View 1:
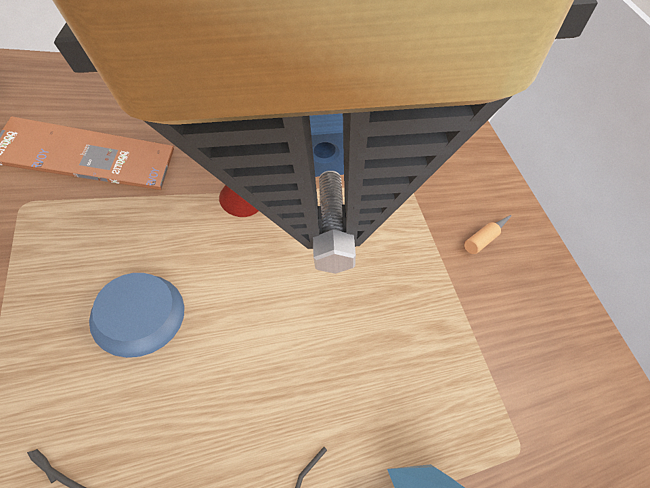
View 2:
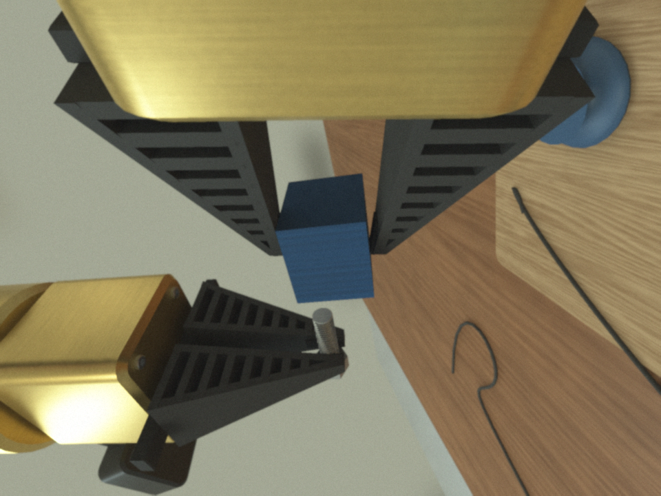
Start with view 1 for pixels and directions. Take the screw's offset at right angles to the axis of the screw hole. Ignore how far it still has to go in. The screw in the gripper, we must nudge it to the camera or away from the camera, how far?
Away from the camera, 6.1 mm.

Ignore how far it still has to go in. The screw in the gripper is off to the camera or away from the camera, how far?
To the camera, 6.1 mm.

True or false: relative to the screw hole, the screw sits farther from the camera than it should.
False

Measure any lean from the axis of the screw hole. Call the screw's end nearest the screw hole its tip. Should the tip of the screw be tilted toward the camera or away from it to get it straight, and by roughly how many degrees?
Toward the camera, 2°

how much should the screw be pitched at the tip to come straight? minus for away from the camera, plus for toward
+2°

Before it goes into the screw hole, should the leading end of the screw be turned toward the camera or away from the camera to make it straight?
toward

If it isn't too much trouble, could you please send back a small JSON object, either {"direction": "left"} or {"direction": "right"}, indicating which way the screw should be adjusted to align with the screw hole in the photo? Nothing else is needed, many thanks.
{"direction": "left"}

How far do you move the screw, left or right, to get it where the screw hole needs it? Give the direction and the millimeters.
1.1 mm left

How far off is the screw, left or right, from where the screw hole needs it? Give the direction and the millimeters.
1.1 mm right
